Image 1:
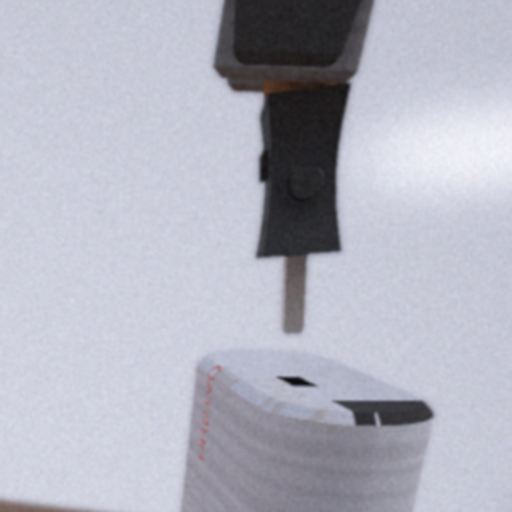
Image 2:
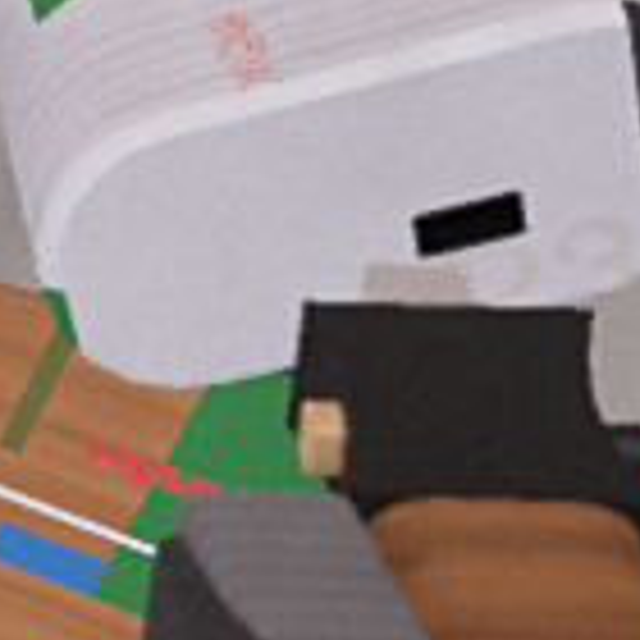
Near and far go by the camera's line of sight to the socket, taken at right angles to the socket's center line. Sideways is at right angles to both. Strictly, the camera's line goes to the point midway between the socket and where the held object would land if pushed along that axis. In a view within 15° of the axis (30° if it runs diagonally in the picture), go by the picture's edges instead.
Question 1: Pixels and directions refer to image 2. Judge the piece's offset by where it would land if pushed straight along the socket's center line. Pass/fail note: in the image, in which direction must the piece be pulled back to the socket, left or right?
Right
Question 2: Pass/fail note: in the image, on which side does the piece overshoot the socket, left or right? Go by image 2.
Left
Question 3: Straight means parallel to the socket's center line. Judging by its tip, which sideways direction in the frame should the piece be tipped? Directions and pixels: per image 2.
Left
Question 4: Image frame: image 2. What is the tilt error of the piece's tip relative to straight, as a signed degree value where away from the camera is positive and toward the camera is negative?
-3°
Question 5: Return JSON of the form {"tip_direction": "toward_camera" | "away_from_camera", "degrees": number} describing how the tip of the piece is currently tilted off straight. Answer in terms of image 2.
{"tip_direction": "toward_camera", "degrees": 3}
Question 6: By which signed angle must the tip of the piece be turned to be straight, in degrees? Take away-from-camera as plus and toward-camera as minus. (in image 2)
+3°
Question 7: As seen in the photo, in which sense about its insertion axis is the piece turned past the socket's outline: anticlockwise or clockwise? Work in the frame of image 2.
clockwise
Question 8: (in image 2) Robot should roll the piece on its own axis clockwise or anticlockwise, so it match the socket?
anticlockwise
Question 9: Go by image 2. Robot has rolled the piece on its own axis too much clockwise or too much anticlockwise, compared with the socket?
clockwise
